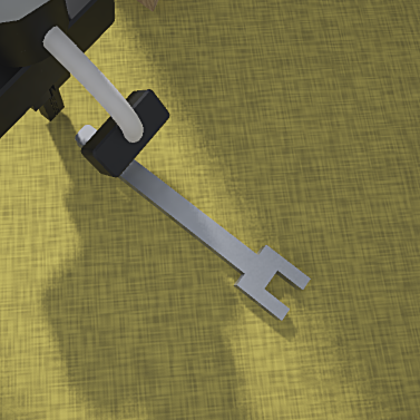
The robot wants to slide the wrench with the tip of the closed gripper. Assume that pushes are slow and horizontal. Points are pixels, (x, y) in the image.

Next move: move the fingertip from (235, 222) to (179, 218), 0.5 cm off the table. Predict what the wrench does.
It slides along with almost no turn.
